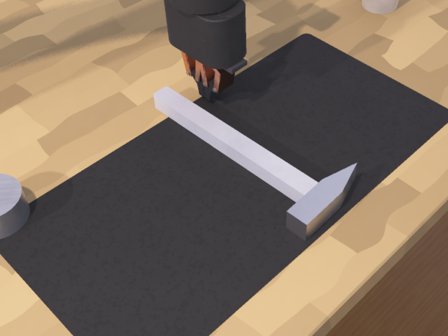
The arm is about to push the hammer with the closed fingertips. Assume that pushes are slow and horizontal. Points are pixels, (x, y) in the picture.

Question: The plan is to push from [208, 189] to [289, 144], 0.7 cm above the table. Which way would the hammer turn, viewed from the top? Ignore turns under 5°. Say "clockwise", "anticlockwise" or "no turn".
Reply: clockwise
